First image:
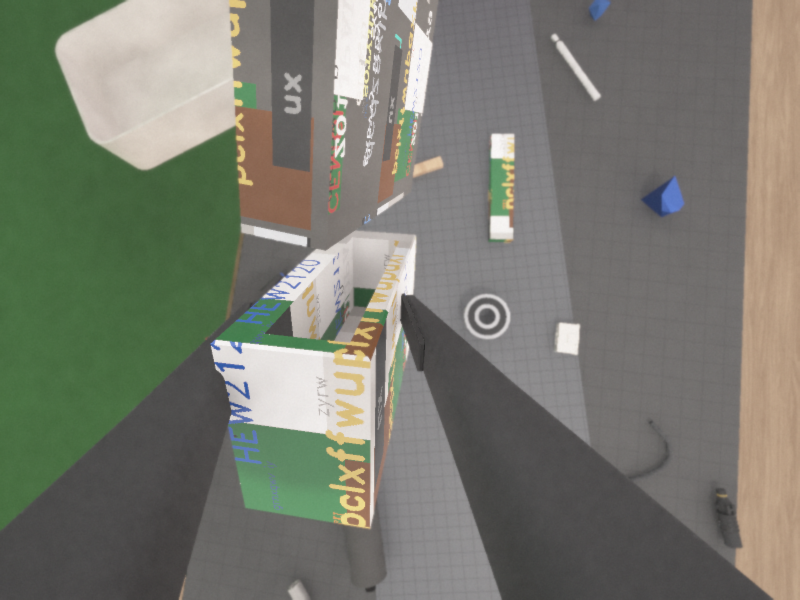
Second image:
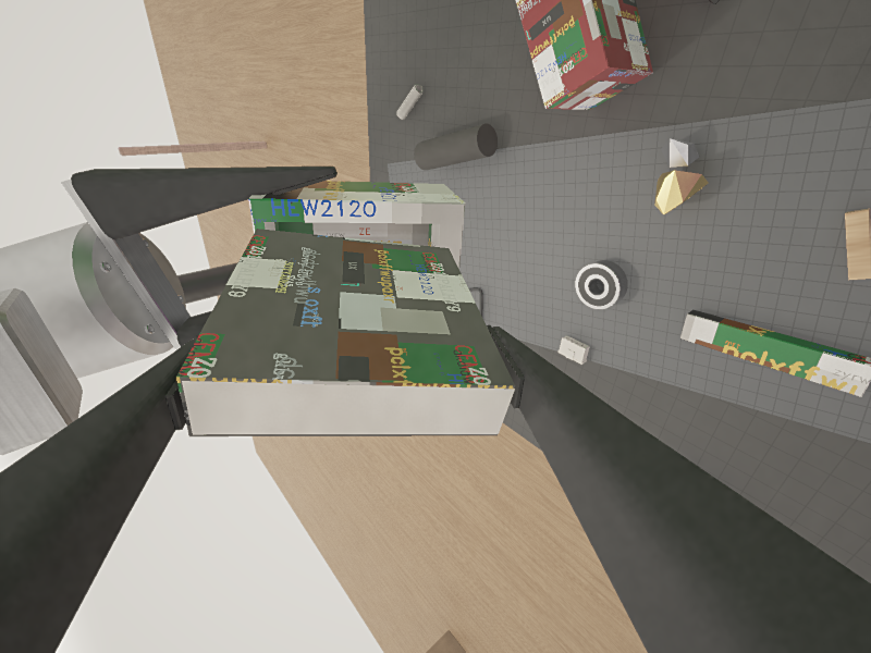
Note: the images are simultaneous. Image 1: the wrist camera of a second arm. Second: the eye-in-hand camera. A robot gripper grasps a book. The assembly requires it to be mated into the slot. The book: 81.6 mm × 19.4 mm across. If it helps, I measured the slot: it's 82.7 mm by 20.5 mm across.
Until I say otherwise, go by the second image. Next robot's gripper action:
Tilt the book's rear end 6° to the near side, pivoting on its leading end. Roll it 6° counterclockwise, as seen from its rear end. Then push it straight in.
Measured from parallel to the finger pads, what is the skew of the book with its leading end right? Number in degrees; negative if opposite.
0
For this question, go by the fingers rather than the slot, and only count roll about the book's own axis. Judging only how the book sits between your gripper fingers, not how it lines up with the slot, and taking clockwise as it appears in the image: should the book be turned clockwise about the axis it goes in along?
No
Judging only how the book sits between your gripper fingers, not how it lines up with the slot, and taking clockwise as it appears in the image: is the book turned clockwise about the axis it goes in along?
Yes
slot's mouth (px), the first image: (351, 273)
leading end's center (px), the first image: (351, 206)
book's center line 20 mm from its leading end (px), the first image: (357, 135)
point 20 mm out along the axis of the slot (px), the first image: (350, 212)
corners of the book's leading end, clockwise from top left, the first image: (241, 233), (364, 184), (410, 192), (326, 251)
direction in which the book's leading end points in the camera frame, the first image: [-0.13, 0.89, 0.44]
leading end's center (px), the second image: (356, 259)
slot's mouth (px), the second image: (355, 243)
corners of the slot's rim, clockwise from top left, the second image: (264, 221), (440, 223), (437, 263), (270, 264)
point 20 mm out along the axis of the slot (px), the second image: (356, 256)
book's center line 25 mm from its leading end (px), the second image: (356, 285)
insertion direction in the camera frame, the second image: [-0.16, -0.47, 0.87]
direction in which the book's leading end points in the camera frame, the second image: [-0.15, -0.55, 0.82]
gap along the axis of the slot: 21.9 mm
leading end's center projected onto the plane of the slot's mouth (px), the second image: (355, 244)
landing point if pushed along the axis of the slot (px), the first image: (352, 274)
